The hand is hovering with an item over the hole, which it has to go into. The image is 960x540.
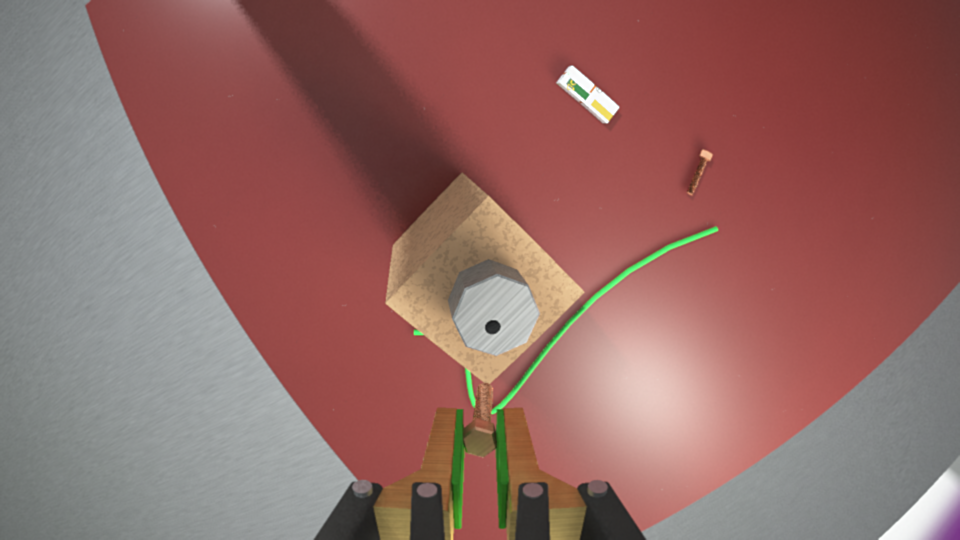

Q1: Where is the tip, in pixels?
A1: [485, 389]
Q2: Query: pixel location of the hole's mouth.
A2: [492, 327]
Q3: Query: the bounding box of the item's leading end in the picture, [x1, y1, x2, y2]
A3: [477, 382, 492, 396]
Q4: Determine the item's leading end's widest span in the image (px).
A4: 16
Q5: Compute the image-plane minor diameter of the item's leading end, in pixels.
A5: 14
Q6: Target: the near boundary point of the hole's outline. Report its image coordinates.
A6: [490, 320]
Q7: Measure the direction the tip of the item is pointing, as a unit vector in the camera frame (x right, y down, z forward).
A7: [0.05, -0.16, 0.99]
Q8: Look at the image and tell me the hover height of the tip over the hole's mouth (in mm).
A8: 49
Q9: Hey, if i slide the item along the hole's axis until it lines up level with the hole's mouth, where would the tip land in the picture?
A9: [468, 333]
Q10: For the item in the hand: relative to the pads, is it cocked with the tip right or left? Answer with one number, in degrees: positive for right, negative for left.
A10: +3
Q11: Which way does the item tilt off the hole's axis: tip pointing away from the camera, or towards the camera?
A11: away
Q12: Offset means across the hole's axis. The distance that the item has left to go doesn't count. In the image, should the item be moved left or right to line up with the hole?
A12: Right
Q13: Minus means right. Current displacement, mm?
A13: 11 mm
